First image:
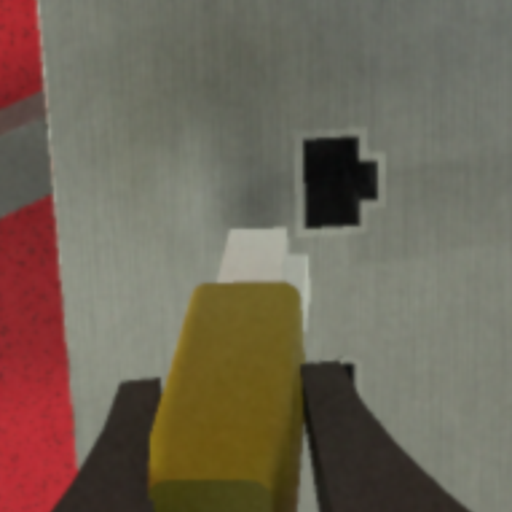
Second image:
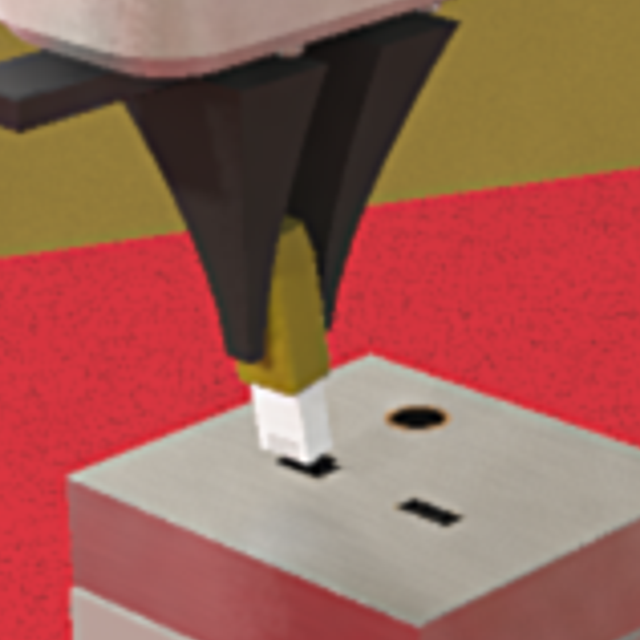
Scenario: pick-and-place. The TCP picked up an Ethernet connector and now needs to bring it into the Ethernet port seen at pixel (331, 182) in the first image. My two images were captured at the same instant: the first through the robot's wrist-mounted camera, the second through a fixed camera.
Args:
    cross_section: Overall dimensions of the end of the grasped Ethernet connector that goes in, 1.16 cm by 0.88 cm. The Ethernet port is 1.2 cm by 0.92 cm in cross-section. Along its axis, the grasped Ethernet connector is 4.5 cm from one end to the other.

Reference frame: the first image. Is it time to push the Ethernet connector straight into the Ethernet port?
Not yet. Tilt the Ethernet connector's tail end 9° right and 2° to the far side, pivoting on its tip. Shift the Ethernet connector 10.5 mm right and 5.3 mm to the near side. Then push it straight in.
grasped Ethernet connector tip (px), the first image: (261, 273)
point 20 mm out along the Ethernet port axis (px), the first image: (355, 260)
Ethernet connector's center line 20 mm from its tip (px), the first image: (244, 369)
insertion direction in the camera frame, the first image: [-0.06, -0.26, 0.96]
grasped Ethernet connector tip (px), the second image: (297, 448)
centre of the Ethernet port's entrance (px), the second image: (308, 465)
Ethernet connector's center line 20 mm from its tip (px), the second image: (281, 352)
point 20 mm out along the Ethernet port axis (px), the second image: (305, 366)
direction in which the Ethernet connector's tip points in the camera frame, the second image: [0.14, 0.85, 0.51]
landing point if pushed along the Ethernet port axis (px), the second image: (298, 490)
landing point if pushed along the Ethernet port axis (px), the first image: (257, 239)
